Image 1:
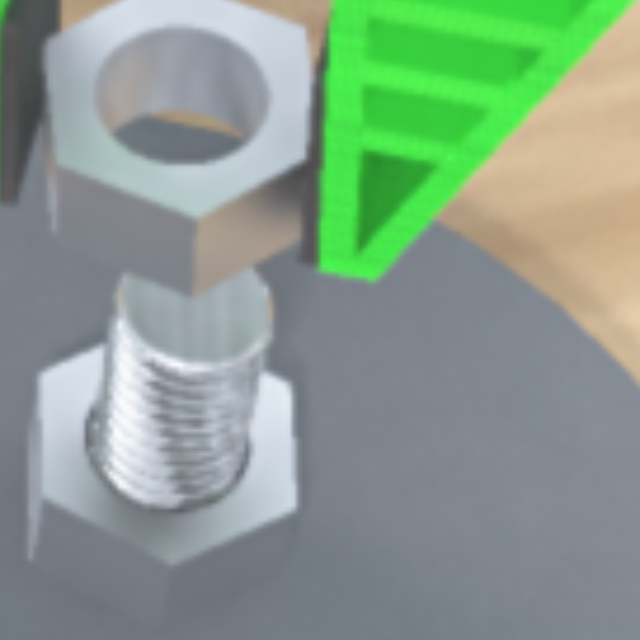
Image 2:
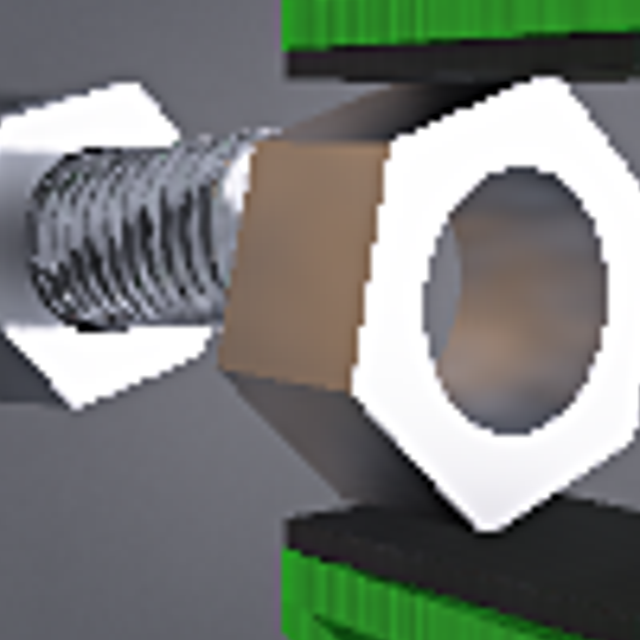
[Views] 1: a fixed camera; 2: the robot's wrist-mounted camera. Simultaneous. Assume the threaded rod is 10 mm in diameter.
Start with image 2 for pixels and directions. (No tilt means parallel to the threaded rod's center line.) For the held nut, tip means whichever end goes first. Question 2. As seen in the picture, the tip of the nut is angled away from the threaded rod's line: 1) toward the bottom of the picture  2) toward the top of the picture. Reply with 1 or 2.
2

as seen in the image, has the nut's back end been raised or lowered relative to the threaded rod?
it's been lowered.

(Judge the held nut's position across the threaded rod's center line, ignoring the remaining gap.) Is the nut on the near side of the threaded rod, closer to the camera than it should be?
Yes

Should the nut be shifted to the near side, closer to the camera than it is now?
No

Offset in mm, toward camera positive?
2.9 mm

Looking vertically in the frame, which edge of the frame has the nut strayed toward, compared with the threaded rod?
The bottom edge

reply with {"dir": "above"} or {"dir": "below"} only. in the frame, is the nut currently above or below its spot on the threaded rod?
{"dir": "below"}
